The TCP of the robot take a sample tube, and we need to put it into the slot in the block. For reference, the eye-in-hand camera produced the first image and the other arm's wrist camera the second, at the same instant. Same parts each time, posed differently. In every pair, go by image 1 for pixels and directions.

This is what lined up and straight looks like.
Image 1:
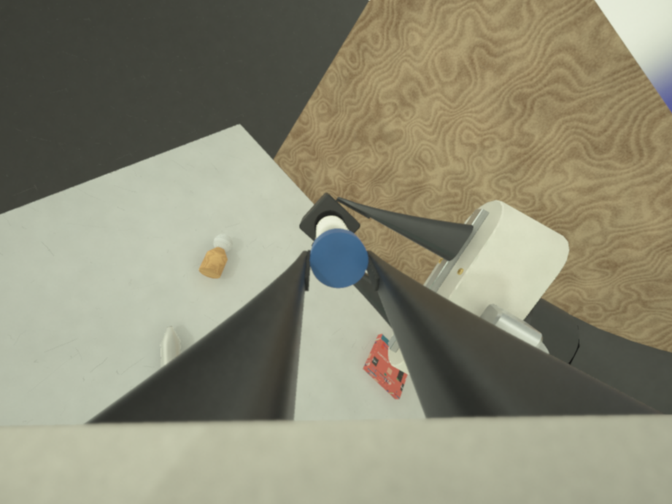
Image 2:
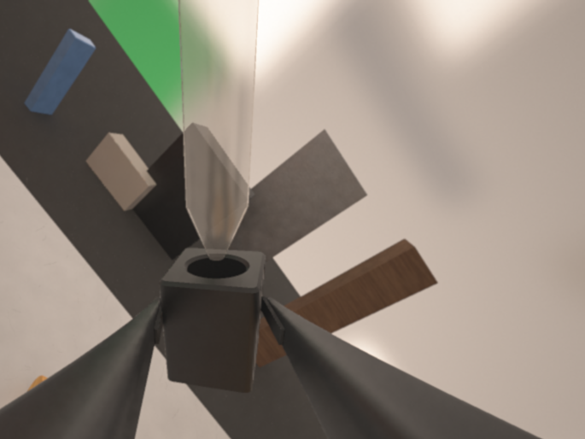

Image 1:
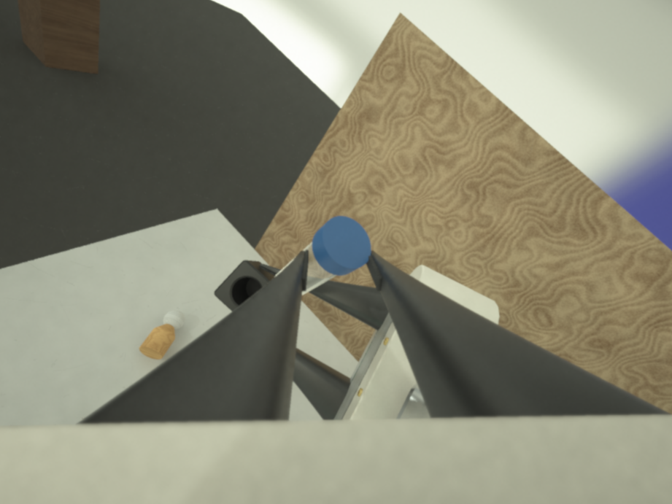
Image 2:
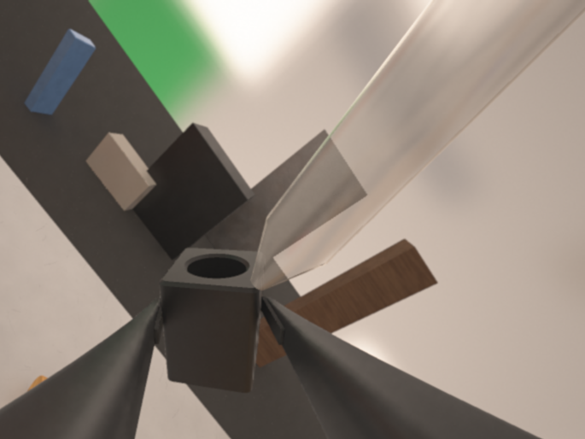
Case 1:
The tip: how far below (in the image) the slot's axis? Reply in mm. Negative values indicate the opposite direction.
-0.5
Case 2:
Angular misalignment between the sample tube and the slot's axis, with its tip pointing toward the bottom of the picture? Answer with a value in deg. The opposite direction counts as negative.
18.3
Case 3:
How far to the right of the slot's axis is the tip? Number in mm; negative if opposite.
21.5
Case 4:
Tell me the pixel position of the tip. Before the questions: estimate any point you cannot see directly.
(278, 291)
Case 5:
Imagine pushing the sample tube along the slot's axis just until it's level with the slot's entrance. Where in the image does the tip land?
(279, 291)
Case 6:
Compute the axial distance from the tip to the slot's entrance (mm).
1.5
